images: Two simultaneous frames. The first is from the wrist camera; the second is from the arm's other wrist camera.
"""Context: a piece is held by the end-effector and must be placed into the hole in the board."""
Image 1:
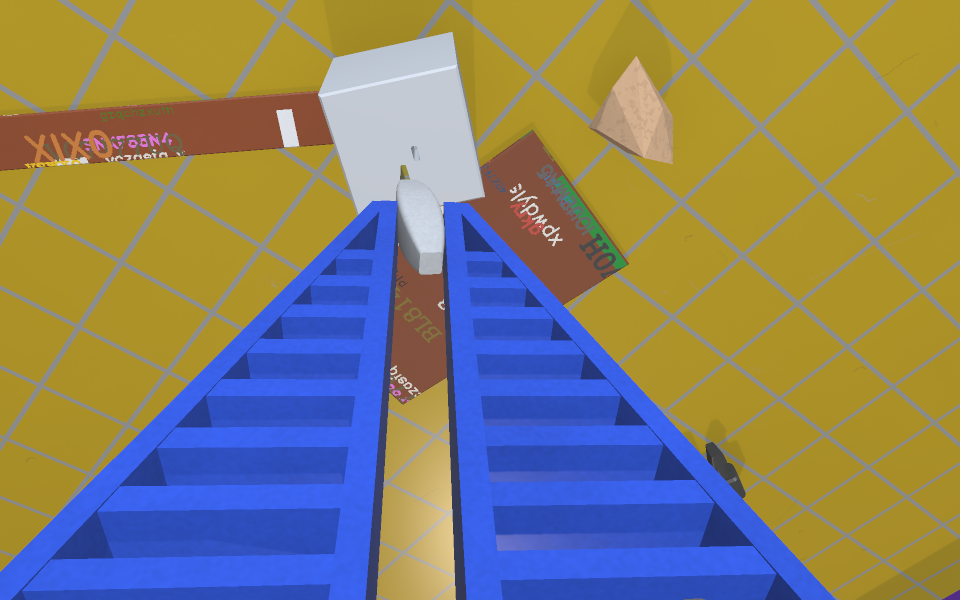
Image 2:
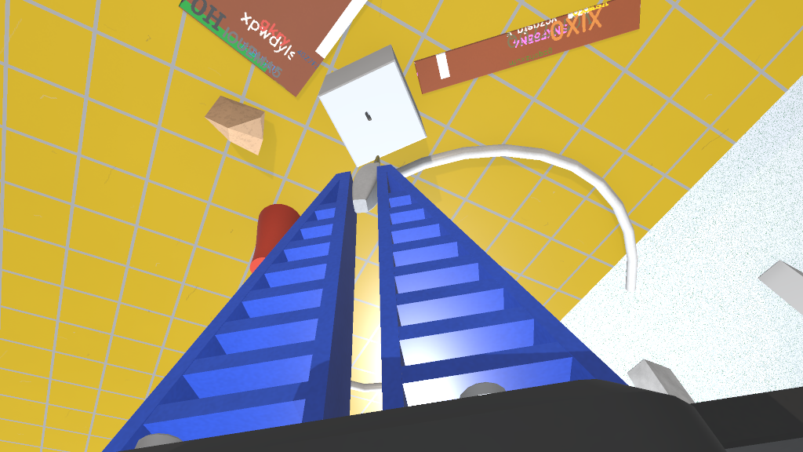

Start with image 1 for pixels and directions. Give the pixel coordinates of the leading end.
(402, 172)
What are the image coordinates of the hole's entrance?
(415, 153)
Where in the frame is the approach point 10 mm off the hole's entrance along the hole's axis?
(415, 168)
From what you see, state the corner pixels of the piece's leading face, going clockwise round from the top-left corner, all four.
(400, 164), (405, 164), (405, 180), (399, 180)
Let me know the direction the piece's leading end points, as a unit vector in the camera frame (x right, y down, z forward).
[-0.22, -0.58, 0.78]
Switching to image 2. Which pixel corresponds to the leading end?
(378, 159)
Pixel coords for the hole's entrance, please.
(368, 116)
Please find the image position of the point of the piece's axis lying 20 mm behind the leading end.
(369, 183)
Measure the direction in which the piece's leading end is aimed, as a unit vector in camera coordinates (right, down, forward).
[0.10, -0.52, 0.85]
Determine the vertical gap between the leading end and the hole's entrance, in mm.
29.9
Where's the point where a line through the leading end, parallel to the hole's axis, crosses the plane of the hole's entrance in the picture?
(377, 131)
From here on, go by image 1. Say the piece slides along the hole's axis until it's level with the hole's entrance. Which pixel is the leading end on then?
(406, 125)
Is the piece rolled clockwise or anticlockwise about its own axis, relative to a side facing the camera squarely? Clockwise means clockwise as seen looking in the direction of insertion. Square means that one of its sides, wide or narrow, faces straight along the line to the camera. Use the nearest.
Clockwise
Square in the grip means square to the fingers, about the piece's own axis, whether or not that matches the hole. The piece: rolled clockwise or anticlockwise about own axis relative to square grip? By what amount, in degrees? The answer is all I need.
3° clockwise
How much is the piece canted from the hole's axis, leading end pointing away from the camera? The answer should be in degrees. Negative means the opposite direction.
-3
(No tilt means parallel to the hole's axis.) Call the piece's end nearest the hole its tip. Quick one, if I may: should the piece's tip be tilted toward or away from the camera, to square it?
Away
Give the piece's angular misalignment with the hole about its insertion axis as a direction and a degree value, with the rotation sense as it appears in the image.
clockwise 17 deg
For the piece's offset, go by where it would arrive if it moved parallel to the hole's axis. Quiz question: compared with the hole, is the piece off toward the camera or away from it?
Toward it
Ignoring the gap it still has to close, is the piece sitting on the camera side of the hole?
Yes
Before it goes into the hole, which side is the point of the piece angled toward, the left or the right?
It's angled toward the left.
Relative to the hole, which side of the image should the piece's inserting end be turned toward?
Right
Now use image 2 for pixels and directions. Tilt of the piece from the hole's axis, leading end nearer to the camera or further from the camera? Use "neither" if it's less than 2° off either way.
neither
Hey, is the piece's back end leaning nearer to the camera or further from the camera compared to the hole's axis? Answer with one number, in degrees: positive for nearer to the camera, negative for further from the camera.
1
